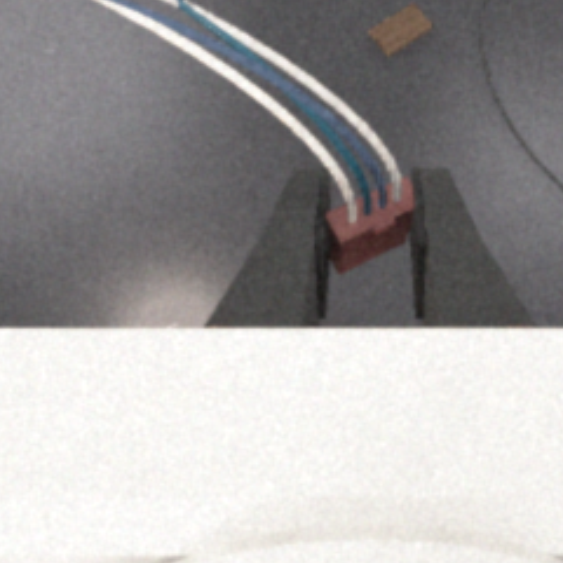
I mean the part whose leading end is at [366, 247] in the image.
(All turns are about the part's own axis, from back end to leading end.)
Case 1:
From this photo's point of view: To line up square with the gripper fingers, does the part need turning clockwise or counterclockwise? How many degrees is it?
Clockwise, 29 deg
